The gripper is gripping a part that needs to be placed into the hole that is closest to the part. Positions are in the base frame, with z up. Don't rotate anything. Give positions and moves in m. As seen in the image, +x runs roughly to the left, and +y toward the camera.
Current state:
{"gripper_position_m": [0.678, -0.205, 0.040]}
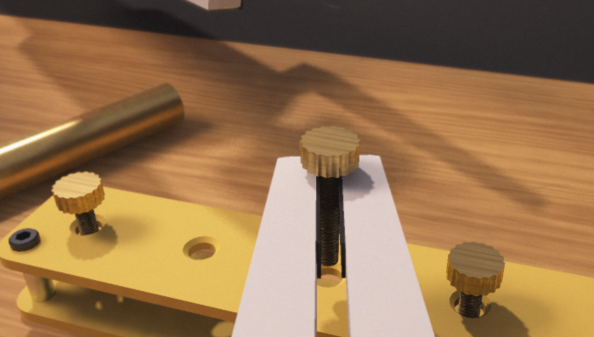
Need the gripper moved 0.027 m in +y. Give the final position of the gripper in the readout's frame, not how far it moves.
[0.678, -0.178, 0.040]

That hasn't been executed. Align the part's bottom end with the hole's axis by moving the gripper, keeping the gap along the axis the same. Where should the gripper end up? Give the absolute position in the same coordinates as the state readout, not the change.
[0.678, -0.209, 0.040]
